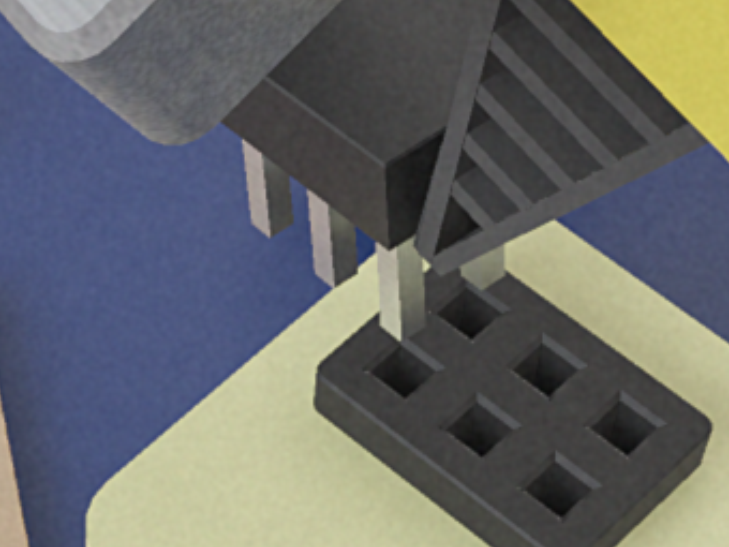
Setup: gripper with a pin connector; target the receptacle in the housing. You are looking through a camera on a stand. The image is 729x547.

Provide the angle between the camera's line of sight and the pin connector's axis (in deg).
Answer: 47
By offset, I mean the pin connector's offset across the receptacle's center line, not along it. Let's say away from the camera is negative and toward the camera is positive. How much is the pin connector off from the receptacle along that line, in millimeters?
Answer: -11.3 mm
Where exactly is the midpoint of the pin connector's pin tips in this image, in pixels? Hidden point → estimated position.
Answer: (376, 248)
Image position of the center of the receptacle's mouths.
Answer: (513, 396)
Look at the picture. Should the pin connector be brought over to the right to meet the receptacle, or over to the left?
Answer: right
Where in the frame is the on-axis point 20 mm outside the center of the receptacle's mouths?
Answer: (536, 291)
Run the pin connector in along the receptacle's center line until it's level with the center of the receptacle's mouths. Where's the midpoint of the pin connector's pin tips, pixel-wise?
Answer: (370, 297)
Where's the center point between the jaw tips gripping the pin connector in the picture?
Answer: (352, 92)
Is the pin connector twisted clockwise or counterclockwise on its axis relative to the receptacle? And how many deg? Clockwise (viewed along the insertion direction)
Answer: 8° clockwise
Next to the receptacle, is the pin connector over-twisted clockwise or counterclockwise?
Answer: clockwise
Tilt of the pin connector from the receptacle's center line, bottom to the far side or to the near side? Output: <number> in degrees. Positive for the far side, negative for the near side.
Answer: -7
